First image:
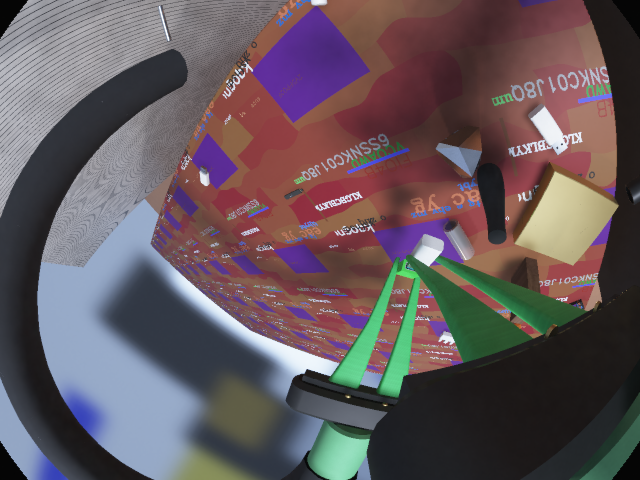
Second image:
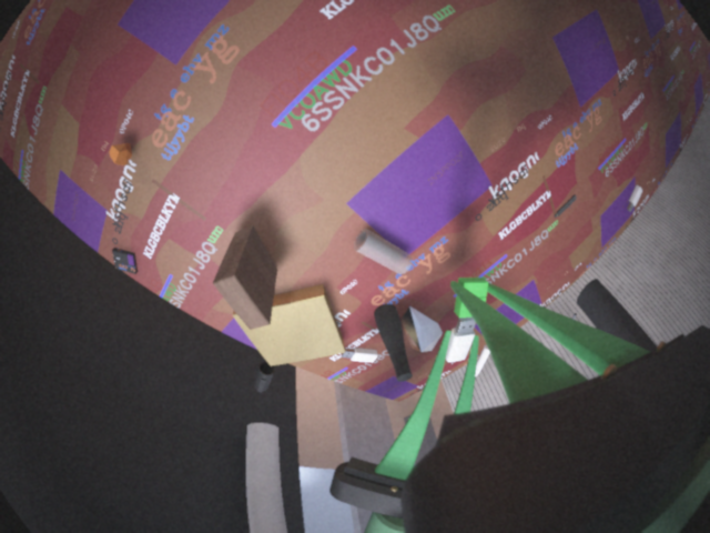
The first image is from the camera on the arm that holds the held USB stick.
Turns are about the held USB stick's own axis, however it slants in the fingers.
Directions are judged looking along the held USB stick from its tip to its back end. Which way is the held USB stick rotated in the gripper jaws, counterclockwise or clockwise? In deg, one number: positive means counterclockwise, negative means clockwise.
24.3

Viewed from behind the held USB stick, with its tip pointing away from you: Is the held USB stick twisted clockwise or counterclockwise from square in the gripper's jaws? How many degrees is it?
clockwise, 24.3 degrees

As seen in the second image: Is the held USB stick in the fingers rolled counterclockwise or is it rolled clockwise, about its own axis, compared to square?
counterclockwise

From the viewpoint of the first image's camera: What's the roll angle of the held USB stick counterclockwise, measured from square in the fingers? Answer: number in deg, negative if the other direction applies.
-24.3
